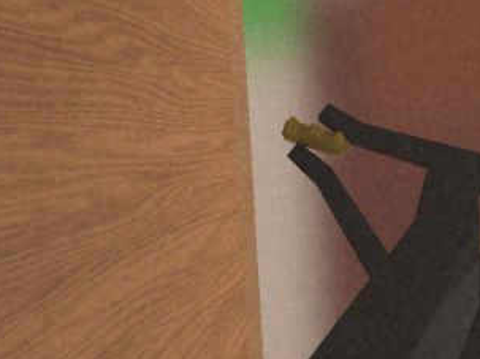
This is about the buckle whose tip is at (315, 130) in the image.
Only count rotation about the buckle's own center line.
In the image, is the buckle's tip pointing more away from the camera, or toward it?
Toward

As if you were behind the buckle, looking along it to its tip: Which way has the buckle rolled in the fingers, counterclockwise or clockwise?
Clockwise

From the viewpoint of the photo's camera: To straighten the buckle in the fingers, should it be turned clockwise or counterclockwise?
Clockwise
